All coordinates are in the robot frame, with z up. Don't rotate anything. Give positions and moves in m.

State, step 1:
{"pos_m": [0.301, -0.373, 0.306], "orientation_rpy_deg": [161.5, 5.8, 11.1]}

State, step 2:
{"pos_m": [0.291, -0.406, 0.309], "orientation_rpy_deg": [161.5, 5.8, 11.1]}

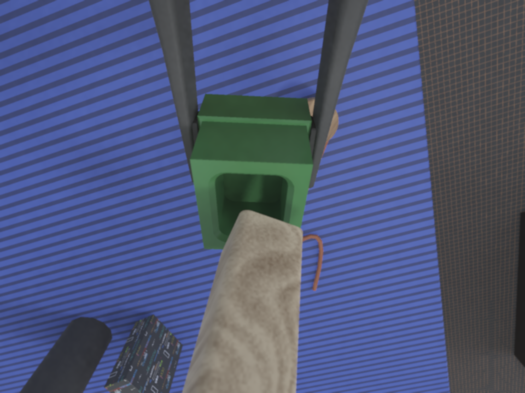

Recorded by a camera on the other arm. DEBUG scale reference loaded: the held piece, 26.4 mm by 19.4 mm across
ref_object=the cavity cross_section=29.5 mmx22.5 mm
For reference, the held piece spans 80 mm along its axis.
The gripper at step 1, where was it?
[0.301, -0.373, 0.306]

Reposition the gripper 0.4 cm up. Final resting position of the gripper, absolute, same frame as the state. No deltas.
[0.291, -0.406, 0.313]
